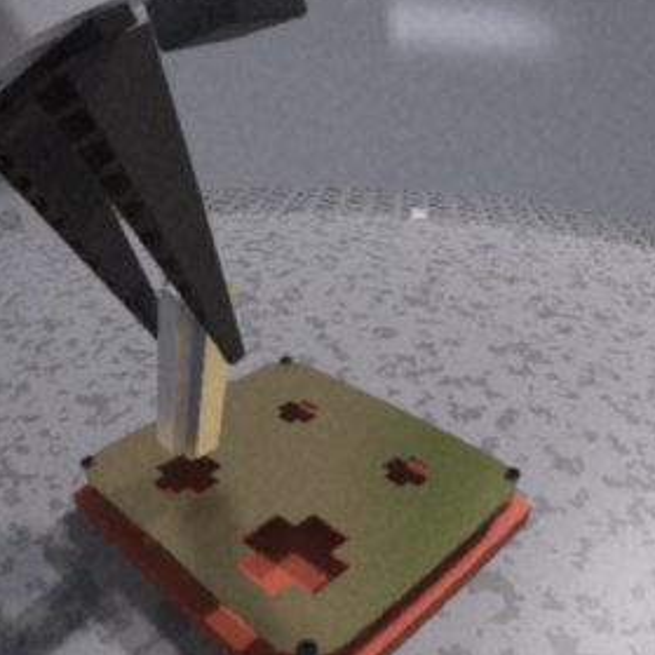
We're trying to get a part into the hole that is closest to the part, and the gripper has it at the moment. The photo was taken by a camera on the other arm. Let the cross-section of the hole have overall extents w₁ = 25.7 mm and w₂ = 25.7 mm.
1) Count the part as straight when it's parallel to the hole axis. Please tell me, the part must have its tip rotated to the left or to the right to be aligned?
To the right.
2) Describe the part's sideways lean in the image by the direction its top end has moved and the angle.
Right, 9°
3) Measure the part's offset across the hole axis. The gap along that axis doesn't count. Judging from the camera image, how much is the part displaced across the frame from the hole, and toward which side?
3.0 mm toward the right
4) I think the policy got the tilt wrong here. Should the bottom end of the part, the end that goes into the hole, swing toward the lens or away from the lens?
toward
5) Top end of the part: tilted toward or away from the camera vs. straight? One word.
toward
